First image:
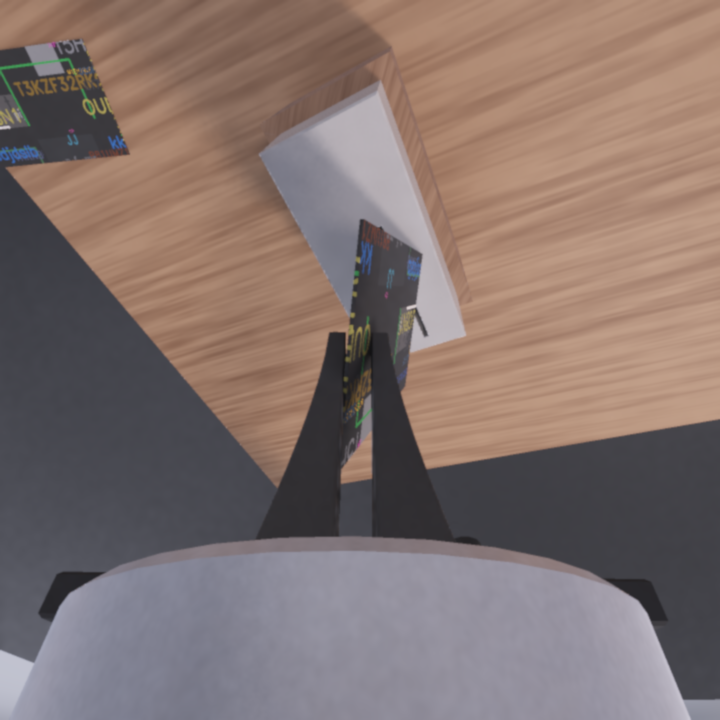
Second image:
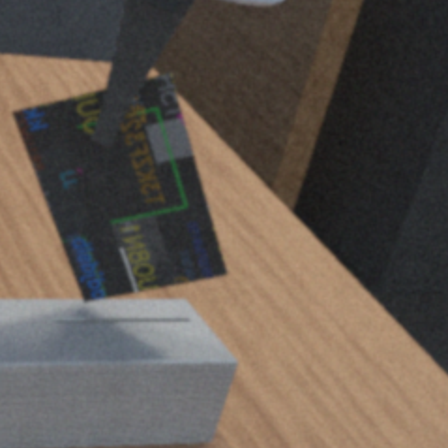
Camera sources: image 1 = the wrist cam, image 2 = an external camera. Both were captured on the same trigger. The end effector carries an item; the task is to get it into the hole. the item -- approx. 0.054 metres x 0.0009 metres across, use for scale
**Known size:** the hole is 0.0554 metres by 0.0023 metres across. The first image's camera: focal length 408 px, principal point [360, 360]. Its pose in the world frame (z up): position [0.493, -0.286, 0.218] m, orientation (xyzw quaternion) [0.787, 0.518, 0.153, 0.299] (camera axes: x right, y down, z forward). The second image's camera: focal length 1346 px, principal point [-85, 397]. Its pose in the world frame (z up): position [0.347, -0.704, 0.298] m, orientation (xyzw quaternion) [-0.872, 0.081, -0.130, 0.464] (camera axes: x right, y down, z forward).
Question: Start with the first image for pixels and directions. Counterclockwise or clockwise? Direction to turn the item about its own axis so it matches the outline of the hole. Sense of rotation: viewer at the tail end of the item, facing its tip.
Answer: Counterclockwise

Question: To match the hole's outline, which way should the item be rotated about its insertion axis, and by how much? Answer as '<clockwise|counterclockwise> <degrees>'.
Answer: counterclockwise 26

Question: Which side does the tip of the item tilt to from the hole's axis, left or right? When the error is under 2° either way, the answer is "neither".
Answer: Right

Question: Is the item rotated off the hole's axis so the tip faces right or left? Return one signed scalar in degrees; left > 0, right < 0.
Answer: -10

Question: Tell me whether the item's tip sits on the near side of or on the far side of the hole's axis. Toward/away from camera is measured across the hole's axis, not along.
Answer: Far side

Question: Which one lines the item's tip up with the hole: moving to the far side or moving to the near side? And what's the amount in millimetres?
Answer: Near side, 9 mm

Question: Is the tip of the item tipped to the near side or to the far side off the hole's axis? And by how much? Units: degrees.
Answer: Far side, 30°
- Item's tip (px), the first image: [412, 322]
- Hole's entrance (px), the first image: [404, 286]
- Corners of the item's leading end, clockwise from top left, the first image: [420, 257], [422, 257], [405, 382], [403, 382]
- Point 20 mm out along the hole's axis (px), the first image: [405, 312]
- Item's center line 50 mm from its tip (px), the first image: [385, 335]
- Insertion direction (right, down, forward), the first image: [0.07, -0.63, 0.77]
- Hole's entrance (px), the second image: [123, 320]
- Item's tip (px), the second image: [154, 288]
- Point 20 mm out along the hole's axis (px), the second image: [135, 272]
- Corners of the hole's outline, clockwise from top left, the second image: [53, 319], [187, 318], [190, 321], [55, 322]
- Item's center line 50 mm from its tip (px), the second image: [118, 180]
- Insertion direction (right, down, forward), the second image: [-0.15, 0.83, 0.54]
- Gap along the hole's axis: 14 mm
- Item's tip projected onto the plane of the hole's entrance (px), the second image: [145, 320]
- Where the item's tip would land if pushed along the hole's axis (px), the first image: [411, 304]

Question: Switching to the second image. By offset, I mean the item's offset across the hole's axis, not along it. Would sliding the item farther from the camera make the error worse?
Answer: Yes

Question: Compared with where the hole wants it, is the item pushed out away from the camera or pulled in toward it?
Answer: Pushed out
